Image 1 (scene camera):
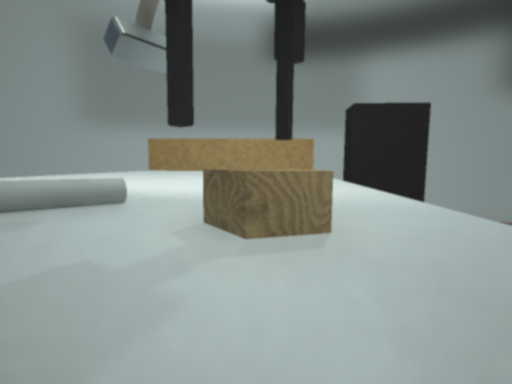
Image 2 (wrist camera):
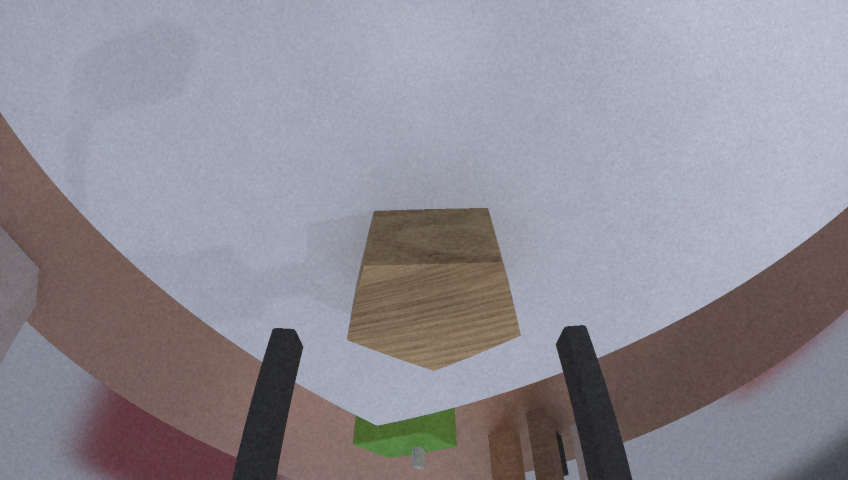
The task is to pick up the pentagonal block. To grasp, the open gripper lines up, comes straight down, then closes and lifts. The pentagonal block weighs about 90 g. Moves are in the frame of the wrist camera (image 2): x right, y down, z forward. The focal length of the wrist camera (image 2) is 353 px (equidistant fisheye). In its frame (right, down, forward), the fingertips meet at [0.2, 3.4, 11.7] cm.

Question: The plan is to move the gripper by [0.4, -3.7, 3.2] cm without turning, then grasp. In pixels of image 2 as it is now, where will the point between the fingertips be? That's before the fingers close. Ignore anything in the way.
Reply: [438, 232]

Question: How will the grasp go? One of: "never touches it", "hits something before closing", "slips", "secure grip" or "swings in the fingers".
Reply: secure grip

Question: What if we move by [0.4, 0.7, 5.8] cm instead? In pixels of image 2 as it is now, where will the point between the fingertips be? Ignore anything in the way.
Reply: [436, 322]

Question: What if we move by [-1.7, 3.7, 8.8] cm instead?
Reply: [399, 358]

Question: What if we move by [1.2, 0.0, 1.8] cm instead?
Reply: [459, 327]

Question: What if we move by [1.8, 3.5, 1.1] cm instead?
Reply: [474, 414]

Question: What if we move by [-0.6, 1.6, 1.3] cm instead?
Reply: [415, 370]

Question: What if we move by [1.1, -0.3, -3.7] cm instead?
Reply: [480, 371]

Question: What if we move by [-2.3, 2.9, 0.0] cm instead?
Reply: [367, 413]
